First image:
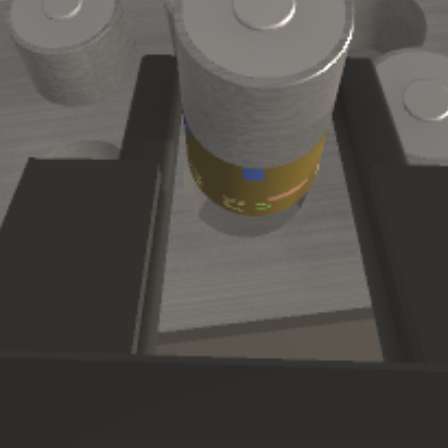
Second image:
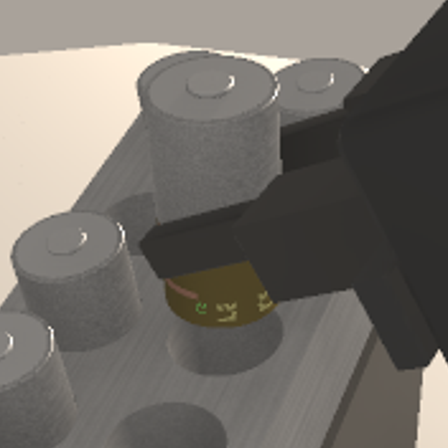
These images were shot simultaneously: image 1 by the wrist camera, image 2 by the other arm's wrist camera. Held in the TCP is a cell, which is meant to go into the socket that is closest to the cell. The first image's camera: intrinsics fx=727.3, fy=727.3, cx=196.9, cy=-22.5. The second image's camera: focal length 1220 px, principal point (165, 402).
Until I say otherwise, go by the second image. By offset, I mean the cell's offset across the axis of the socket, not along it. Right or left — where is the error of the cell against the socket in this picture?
Right

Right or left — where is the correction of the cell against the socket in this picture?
Left

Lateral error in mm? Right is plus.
1.7 mm

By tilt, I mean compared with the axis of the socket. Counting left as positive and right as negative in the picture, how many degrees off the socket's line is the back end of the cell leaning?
-5°

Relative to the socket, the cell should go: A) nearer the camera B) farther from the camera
A
